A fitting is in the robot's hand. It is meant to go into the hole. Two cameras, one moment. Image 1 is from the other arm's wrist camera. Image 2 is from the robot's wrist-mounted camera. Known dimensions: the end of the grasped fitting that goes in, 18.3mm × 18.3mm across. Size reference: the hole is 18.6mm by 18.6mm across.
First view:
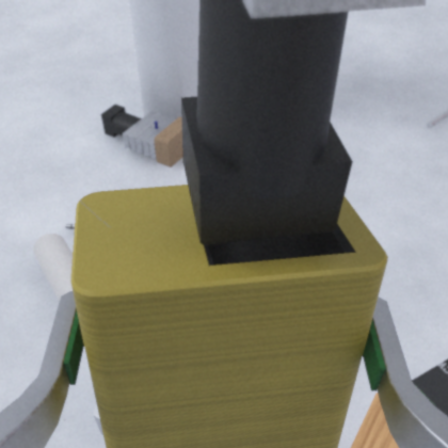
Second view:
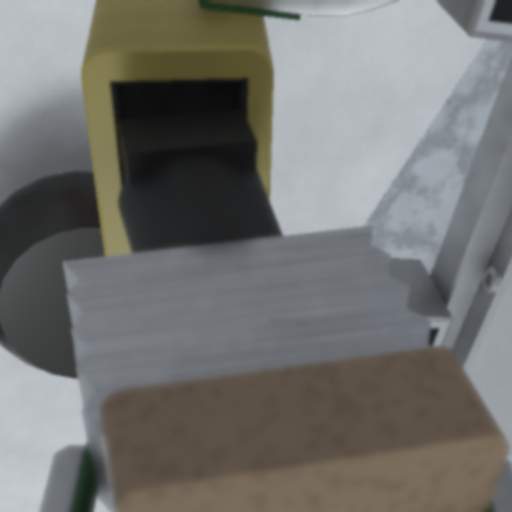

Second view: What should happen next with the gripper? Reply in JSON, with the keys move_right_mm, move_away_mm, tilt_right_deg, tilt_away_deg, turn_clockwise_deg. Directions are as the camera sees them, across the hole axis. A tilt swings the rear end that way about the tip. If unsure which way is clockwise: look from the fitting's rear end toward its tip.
{"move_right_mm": 0.0, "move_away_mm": -2.0, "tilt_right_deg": -9, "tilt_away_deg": 0, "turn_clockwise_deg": 0}

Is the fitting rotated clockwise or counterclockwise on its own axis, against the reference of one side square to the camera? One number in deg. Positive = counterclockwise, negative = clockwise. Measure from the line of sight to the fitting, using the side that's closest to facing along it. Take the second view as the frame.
-15

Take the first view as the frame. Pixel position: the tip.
(253, 198)

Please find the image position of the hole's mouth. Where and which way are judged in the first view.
(265, 221)

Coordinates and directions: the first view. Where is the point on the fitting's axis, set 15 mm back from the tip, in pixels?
(263, 98)

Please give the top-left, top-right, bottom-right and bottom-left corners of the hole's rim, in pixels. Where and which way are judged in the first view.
(195, 196), (308, 187), (347, 249), (214, 261)

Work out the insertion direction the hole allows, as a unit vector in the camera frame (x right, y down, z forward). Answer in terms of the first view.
[0.02, 0.75, 0.66]

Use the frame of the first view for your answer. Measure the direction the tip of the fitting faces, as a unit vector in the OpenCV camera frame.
[0.02, 0.63, 0.77]

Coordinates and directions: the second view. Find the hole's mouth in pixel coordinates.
(182, 148)

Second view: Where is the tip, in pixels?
(182, 172)

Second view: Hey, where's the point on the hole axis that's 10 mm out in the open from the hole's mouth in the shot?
(182, 178)

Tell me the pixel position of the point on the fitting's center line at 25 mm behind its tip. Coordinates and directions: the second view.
(212, 260)

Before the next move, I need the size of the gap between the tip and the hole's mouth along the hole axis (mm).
3.8

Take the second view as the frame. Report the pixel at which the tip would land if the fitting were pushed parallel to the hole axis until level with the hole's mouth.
(182, 160)

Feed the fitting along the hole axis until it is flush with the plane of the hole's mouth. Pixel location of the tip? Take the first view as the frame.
(252, 221)

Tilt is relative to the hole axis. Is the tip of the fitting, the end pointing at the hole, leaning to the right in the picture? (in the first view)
No

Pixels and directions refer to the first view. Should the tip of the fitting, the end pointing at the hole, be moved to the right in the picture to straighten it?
Yes

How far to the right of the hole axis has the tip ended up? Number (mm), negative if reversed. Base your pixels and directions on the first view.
-2.0
